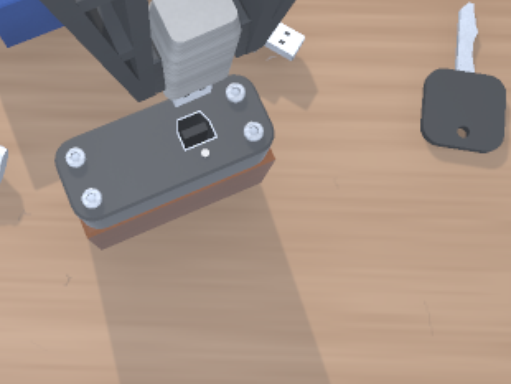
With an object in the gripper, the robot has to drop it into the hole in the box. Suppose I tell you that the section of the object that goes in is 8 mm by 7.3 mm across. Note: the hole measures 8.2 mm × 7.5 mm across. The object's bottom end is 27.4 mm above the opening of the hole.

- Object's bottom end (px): [185, 85]
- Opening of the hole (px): [194, 129]
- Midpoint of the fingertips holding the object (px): [188, 49]
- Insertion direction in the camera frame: [-0.01, 0.24, 0.97]
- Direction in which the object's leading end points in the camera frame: [-0.03, 0.23, 0.97]
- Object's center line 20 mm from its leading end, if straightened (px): [186, 48]

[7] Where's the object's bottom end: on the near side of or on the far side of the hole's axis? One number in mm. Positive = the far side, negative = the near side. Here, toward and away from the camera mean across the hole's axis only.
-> 2.0

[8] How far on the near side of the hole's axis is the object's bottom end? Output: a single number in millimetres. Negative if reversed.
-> -2.0

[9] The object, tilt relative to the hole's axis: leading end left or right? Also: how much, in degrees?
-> 2° left
